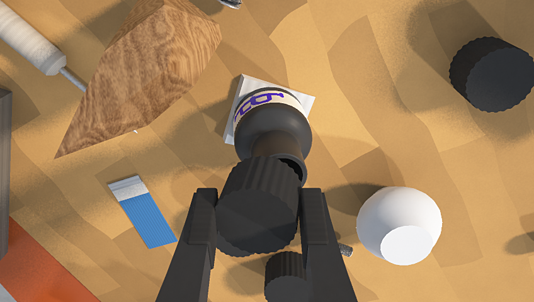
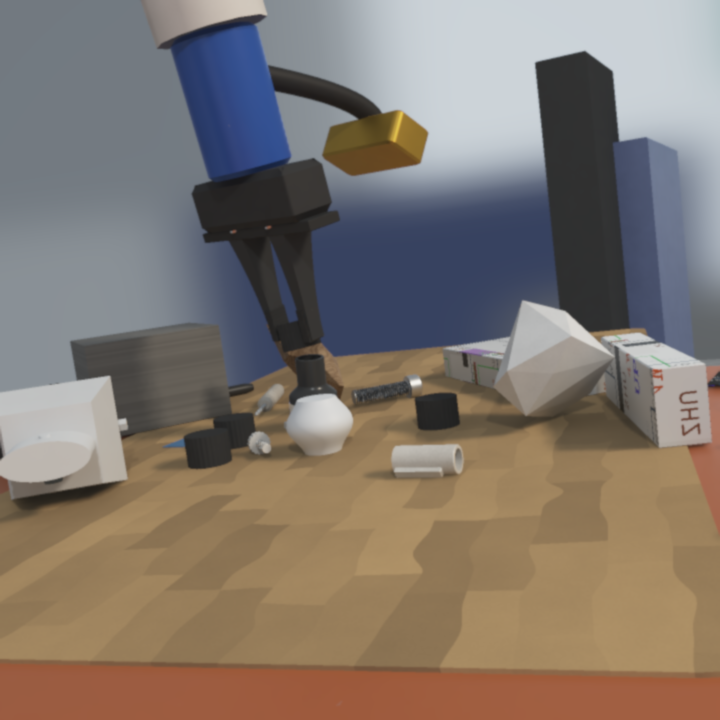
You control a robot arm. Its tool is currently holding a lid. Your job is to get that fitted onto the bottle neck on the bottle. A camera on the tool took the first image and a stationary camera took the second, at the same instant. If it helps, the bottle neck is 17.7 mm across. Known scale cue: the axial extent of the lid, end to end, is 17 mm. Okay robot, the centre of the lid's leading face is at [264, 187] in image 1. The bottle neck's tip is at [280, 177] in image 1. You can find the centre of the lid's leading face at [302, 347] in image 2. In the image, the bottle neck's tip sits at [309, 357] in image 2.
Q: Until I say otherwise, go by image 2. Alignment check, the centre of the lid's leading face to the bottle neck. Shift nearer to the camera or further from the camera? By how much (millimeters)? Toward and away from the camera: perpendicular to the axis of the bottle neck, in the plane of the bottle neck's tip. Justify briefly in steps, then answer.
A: Image 2: leading end at [302, 347], bottle neck at [309, 357]
Image 1: leading end at [264, 187], bottle neck at [280, 177]
Let g be the gap along the axis, d the offset away from image 2's camera, and s the offset to the right in image 2
s ≈ -3.8 mm
In image 2 it looks 6.3 mm out along the axis: 0.97 g + 0.23 d = 6.3
In image 1 it looks 2.3 mm out along the axis: 0.57 g - 0.63 d - 0.53 s = 2.3
Solving: g = 5.4 mm, d = 4.5 mm
Answer: 4.5 mm nearer
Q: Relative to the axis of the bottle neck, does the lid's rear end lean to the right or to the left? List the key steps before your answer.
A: Leading end at [302, 347]
10 mm back along its center line: [298, 331]
If it were straight, that would be at [301, 331]
The difference has a component of 2.7 px to the left
At about 1.66 px/mm, that's 2.7 / 1.66 = 1.6 mm
Its rear end leans asin(1.6 / 10) = 9° that way, so its leading end points to the right
Answer: left
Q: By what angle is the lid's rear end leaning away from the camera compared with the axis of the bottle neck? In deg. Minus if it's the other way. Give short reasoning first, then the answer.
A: If it were straight, the lid would be seen about 77° from end-on
It's seen about 88° from end-on
Its rear end leans 88 - 77 = 11° further from the camera, so its leading end points nearer to the camera
Answer: 11
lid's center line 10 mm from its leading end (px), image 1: [258, 208]
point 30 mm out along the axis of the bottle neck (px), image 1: [294, 240]
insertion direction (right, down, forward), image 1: [-0.09, -0.50, 0.86]
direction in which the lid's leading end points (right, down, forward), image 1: [0.16, -0.51, 0.84]
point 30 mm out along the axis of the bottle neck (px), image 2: [305, 308]
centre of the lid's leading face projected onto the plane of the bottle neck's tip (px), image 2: [303, 356]
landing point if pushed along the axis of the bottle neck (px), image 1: [263, 178]
